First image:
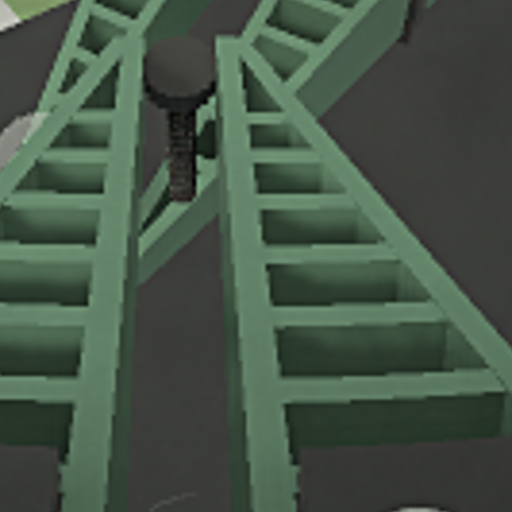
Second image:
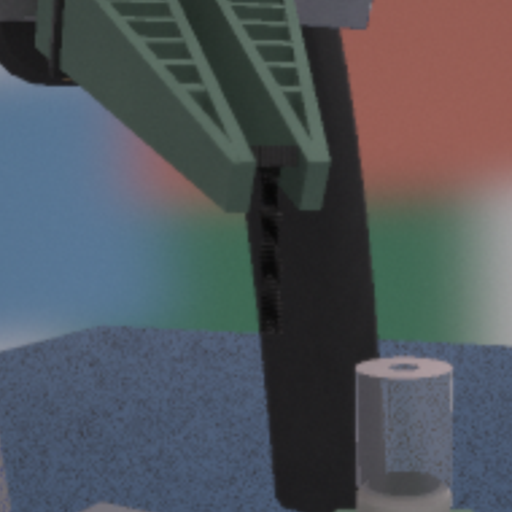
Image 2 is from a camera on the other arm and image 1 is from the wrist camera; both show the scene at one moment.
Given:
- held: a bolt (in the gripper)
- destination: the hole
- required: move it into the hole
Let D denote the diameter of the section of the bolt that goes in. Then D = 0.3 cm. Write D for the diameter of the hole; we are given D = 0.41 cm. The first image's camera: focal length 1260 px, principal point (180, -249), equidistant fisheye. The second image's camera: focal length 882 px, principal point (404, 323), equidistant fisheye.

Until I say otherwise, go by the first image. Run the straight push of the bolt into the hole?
Not yet. Shift the bolt 1.5 cm to the left and 0.9 cm away from the viewer. Then guide it straight in.
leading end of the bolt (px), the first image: (182, 193)
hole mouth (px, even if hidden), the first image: (46, 157)
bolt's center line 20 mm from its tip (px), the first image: (180, 92)
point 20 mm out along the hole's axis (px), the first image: (30, 55)
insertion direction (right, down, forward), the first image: [0.00, 0.77, 0.64]
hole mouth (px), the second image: (403, 367)
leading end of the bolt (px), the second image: (271, 333)
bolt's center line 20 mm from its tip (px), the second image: (269, 180)
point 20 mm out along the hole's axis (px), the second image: (403, 215)
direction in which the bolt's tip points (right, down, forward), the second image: [-0.01, 0.99, 0.15]
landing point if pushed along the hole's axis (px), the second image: (272, 368)
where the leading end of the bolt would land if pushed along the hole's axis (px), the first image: (182, 214)
